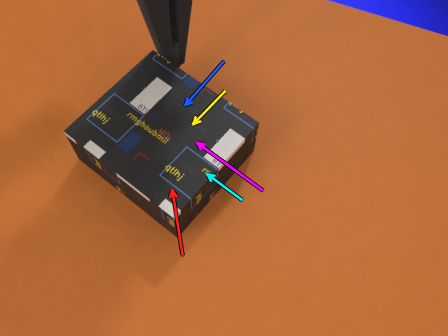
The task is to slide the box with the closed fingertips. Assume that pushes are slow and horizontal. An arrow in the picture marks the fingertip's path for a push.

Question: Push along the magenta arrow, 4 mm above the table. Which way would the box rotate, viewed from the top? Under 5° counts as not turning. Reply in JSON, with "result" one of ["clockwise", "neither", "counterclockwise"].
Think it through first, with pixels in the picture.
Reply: The push goes from (262, 190) to (197, 143).
In the picture, it goes mostly left.
The center of mass is at (164, 141). Projected to the push's height, it's at (166, 152).
The push's line passes above the center of mass.
Pushing left, above the center of mass, turns it counterclockwise.
Answer: {"result": "counterclockwise"}
